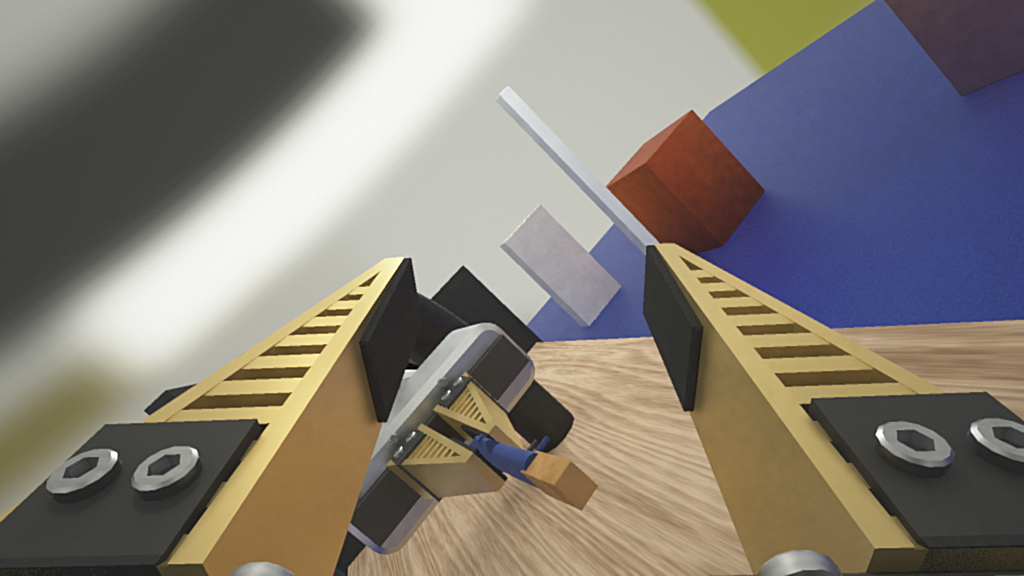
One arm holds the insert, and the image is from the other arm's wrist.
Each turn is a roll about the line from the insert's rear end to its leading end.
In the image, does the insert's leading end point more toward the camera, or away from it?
Toward
